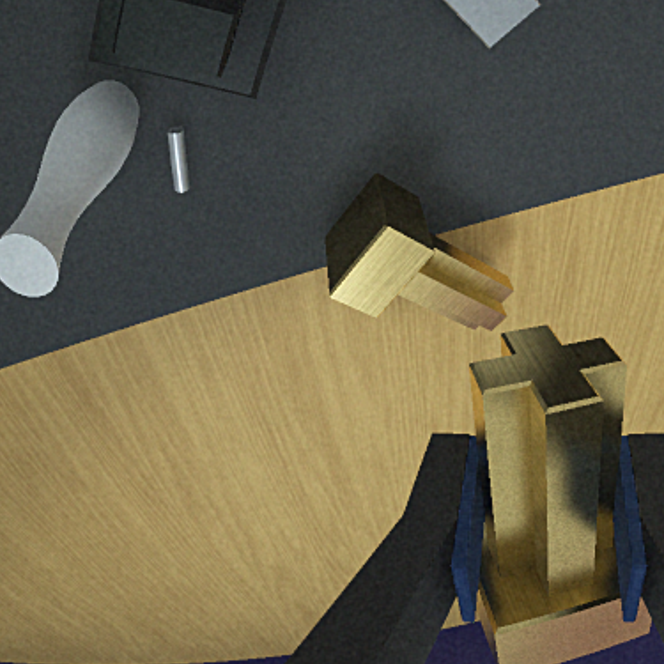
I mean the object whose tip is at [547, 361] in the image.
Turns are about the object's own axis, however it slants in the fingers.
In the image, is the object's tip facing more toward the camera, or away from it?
toward

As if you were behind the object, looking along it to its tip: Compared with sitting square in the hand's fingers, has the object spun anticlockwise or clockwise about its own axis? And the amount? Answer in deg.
19.6° clockwise

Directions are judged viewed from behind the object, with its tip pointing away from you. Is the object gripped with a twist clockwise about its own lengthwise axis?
yes

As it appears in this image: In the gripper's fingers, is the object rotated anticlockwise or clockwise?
anticlockwise
